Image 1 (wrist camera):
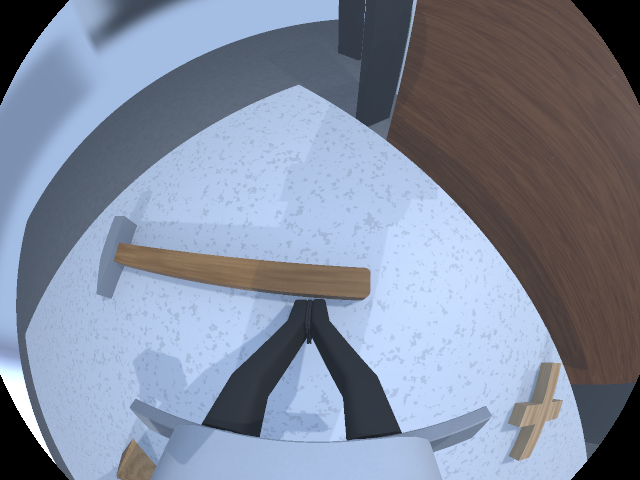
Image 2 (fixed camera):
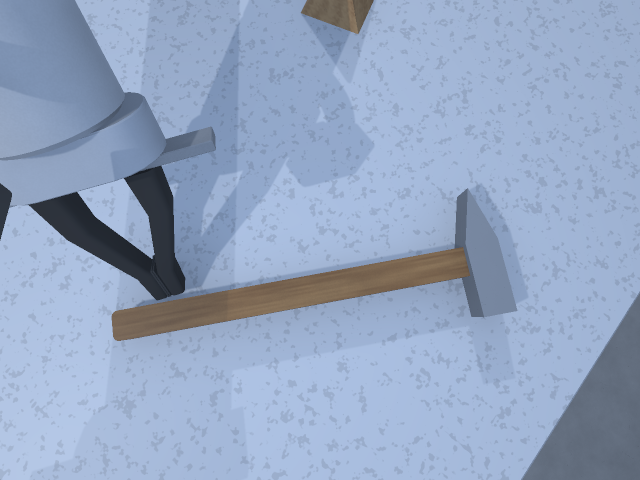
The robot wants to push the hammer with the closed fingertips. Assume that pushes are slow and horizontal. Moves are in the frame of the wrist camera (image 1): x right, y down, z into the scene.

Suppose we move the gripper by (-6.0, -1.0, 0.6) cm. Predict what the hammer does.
It slides along with almost no turn.
